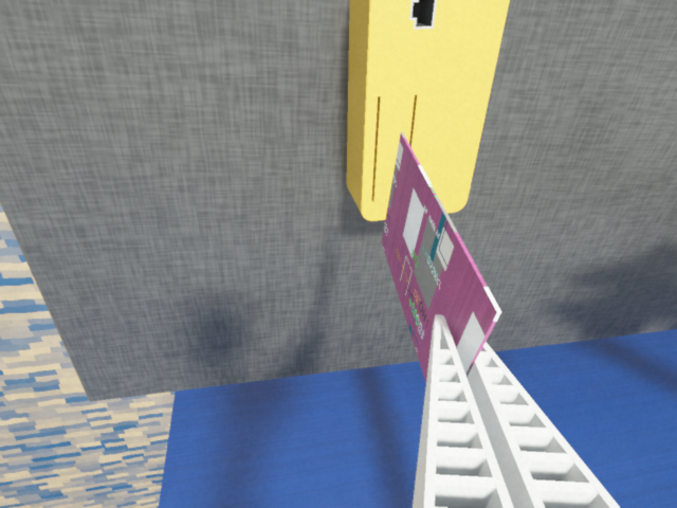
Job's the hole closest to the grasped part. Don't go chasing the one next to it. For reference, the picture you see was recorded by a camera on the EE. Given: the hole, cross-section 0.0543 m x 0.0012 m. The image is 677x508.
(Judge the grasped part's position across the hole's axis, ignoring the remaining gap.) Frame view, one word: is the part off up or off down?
down
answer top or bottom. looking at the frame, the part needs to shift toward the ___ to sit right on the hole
top
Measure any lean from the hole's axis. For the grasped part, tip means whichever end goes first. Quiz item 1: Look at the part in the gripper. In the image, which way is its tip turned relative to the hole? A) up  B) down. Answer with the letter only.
A
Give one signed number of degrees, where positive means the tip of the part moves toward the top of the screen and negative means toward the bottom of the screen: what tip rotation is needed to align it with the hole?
-8
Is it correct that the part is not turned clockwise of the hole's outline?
No
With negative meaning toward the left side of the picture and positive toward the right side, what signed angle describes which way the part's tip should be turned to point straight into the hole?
-4°
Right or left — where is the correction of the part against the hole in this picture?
Right
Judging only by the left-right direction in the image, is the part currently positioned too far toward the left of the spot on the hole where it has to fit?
Yes
